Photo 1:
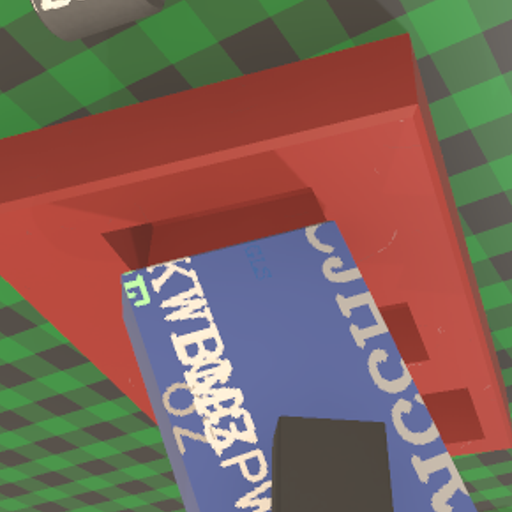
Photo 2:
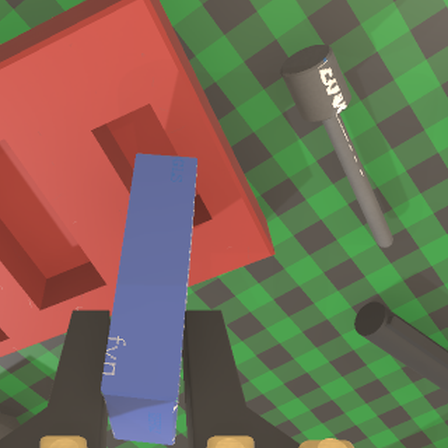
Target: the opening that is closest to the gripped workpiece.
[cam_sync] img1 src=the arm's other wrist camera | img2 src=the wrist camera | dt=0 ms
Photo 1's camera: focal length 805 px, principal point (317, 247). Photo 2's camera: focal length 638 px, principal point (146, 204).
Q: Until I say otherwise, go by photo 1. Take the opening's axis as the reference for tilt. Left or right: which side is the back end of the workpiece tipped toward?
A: Right
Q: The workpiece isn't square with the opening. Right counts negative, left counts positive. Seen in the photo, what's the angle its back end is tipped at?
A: -23°
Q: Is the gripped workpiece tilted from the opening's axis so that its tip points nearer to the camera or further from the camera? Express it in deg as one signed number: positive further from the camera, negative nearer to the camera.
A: -7
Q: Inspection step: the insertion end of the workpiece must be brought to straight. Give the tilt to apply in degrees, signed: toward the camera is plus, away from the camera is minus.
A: -7°
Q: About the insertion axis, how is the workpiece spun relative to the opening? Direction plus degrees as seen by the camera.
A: CW 27°
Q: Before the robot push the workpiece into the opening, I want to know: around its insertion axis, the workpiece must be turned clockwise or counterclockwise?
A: Counterclockwise
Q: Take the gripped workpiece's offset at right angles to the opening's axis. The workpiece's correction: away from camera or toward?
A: Away from the camera.
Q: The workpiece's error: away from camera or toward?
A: Toward the camera.
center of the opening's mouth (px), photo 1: (221, 240)
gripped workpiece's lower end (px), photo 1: (227, 265)
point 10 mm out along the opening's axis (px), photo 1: (216, 292)
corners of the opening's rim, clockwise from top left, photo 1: (100, 233), (311, 186), (339, 246), (144, 286)
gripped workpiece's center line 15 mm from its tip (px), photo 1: (263, 354)
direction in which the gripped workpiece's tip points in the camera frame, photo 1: [-0.38, -0.82, 0.43]
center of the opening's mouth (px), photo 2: (154, 176)
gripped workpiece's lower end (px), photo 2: (166, 197)
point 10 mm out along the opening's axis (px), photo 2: (154, 200)
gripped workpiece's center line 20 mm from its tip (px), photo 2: (157, 277)
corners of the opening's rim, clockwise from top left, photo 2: (90, 130), (149, 103), (212, 219), (158, 240)
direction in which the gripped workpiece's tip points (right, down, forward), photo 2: [0.11, -0.84, 0.54]
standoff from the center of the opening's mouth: 6.9 mm
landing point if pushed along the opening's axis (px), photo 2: (166, 181)
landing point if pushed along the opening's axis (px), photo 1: (230, 230)
